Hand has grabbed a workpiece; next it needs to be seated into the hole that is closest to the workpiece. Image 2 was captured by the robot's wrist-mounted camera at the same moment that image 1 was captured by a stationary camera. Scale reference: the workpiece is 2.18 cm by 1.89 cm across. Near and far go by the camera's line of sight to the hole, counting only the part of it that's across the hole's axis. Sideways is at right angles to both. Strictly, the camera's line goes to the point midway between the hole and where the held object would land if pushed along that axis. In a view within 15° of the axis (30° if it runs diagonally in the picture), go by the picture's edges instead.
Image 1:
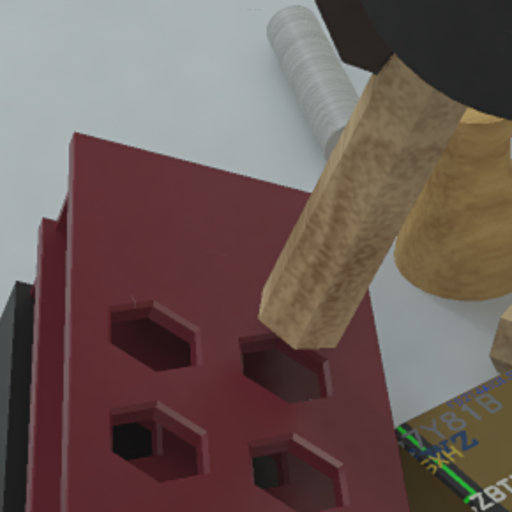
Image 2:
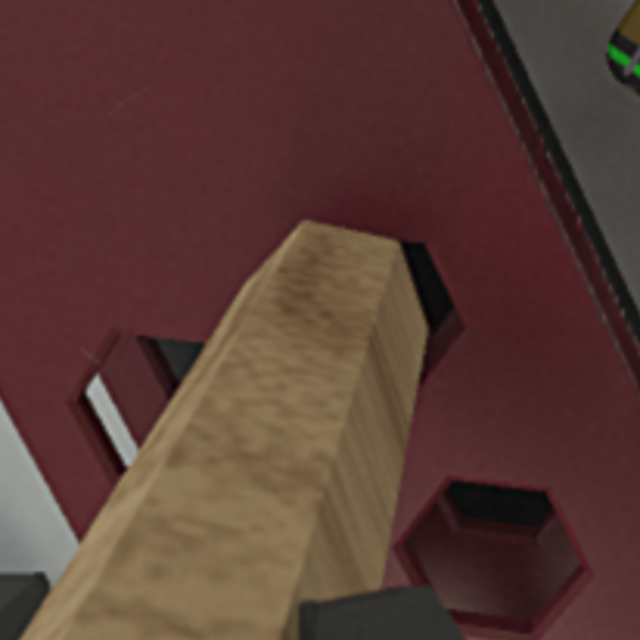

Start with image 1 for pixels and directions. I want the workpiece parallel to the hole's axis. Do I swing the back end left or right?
left
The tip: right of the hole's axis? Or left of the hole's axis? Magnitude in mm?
2.0 mm left
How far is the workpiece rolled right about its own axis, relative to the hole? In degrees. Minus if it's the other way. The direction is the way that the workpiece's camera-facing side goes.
-9
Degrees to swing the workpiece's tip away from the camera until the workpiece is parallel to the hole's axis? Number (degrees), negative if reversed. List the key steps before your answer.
If it were straight, the workpiece would be seen about 55° from end-on
It's seen about 51° from end-on
Its back end leans 55 - 51 = 4° toward the camera, so its tip points away from the camera
So: -4
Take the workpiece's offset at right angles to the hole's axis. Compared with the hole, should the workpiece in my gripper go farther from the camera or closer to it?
It should go closer to the camera.
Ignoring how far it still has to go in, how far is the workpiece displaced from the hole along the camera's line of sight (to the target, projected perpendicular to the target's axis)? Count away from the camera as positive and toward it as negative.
+4.7 mm
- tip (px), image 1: (299, 317)
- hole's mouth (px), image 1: (285, 366)
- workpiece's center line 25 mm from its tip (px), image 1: (339, 240)
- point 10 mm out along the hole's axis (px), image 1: (300, 334)
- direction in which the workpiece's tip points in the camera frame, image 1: [-0.31, 0.75, 0.58]
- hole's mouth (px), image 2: (370, 320)
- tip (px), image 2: (335, 307)
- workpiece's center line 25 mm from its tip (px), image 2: (300, 394)
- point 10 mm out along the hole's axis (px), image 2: (357, 343)
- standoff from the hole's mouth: 10.7 mm
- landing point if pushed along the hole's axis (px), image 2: (350, 284)
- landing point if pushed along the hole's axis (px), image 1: (283, 352)
